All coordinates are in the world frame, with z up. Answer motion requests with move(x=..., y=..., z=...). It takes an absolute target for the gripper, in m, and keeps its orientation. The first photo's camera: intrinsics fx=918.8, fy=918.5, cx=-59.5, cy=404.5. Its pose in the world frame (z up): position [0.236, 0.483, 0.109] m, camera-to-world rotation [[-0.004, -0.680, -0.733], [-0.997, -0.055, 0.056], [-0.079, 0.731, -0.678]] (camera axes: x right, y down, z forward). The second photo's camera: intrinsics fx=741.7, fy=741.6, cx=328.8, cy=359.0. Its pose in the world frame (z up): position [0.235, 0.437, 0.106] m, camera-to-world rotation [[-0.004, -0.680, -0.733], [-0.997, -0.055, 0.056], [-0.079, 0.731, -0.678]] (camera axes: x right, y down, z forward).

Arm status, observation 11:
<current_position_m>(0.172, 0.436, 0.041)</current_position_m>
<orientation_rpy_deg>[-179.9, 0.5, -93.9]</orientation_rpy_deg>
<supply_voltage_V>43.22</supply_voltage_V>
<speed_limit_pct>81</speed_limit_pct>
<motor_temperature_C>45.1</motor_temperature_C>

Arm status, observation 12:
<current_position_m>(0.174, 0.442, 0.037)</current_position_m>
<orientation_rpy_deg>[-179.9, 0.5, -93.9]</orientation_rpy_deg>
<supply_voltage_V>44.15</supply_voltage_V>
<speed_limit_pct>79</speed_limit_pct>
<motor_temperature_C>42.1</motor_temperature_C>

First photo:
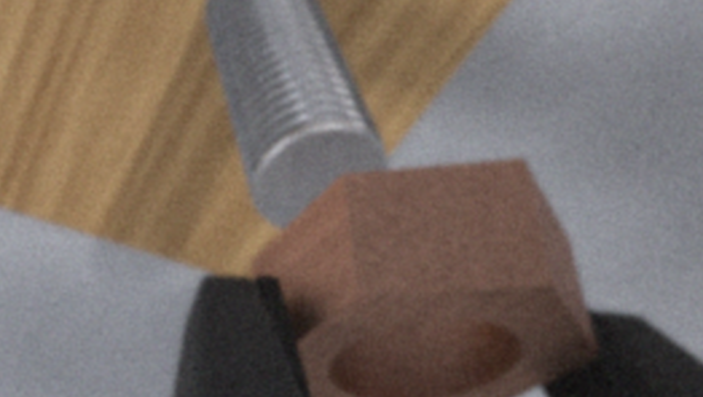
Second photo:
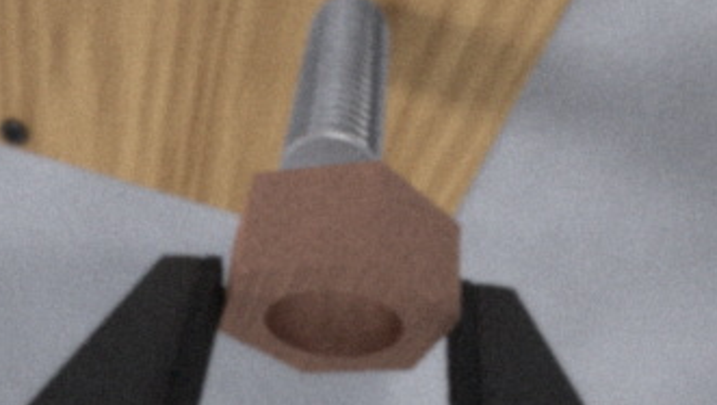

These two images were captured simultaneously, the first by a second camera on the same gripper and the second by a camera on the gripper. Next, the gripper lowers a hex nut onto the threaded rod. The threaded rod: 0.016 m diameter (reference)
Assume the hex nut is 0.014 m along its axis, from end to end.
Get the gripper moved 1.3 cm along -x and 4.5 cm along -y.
move(x=0.161, y=0.397, z=0.037)

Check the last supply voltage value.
44.15 V
